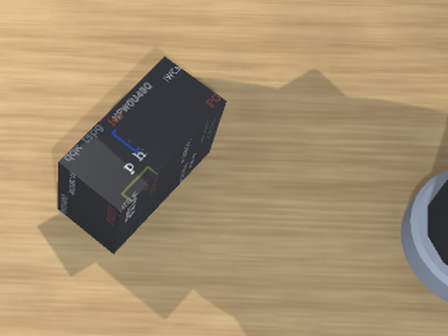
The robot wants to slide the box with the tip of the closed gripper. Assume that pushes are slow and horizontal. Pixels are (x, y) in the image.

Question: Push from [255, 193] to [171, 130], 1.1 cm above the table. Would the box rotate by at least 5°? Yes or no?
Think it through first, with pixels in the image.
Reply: In the image, it goes mostly left.
The center of mass is at [138, 156]. Projected to the push's height, it's at [135, 172].
The push's line passes above the center of mass.
Pushing left, above the center of mass, turns it counterclockwise.
Answer: Yes
